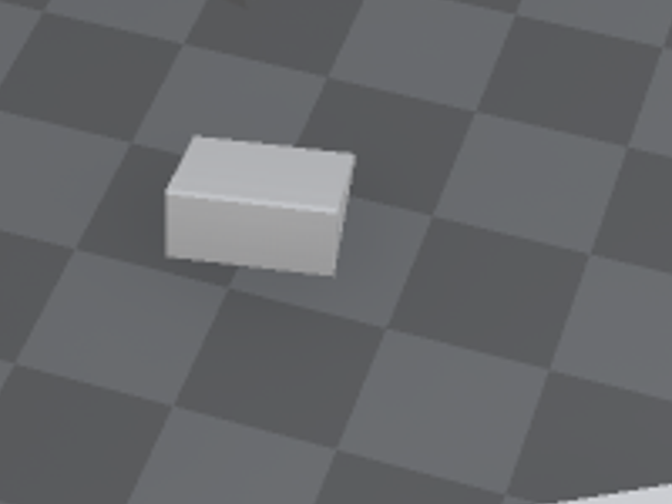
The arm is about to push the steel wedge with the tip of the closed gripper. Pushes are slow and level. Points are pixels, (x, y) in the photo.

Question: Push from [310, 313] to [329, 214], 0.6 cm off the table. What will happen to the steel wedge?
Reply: It slides, and turns counterclockwise by about 50° (seen from above).

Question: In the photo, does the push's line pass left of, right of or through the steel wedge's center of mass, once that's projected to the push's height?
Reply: Right of it

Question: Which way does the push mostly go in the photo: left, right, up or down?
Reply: up
